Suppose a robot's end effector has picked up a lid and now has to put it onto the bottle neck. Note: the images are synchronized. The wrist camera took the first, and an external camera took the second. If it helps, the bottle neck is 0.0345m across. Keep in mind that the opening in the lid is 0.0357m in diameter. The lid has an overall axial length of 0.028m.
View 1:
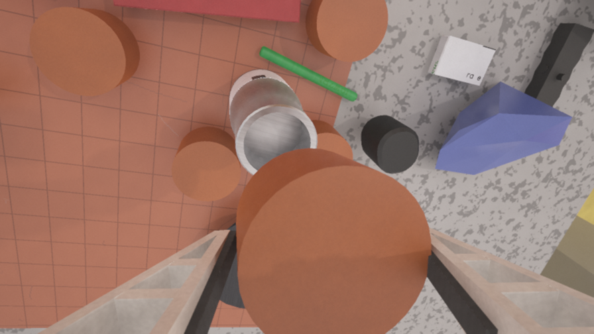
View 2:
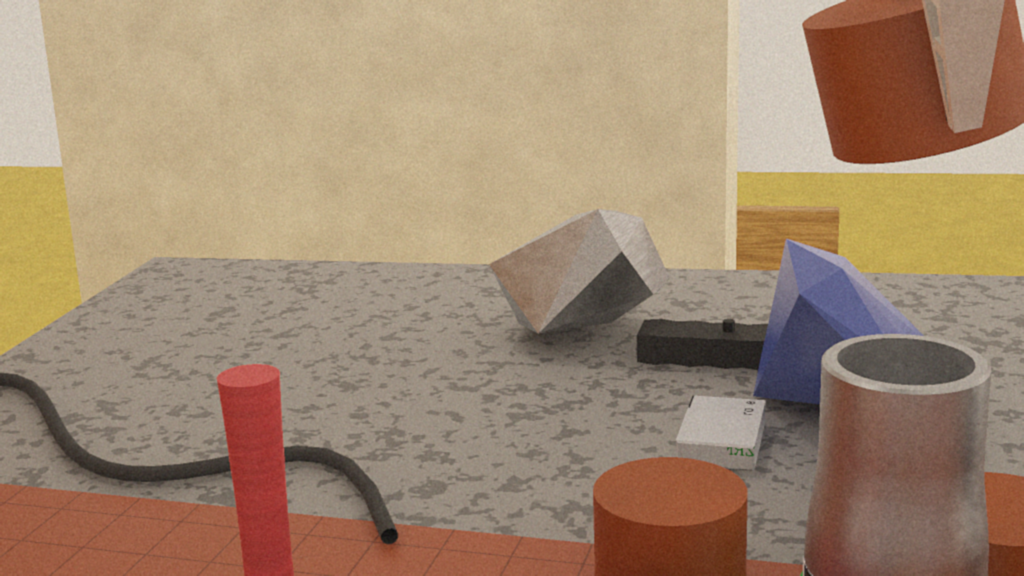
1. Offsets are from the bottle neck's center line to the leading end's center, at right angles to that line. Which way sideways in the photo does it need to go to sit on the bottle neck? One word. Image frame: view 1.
left
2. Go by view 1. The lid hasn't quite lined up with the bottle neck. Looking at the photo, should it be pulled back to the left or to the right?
It should be pulled back to the left.
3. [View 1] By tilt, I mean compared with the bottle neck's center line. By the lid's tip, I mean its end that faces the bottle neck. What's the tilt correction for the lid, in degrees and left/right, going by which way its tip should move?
5° right
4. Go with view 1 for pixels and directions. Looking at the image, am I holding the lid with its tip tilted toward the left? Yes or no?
Yes
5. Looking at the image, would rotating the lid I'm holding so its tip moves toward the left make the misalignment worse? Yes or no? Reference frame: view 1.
Yes
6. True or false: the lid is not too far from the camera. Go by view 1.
False
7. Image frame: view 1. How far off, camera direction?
4 mm too far from the camera.
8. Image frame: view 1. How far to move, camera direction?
4 mm toward the camera.
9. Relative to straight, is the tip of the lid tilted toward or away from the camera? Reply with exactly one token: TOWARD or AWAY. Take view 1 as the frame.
AWAY
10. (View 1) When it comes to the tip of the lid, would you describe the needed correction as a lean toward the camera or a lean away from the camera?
Toward
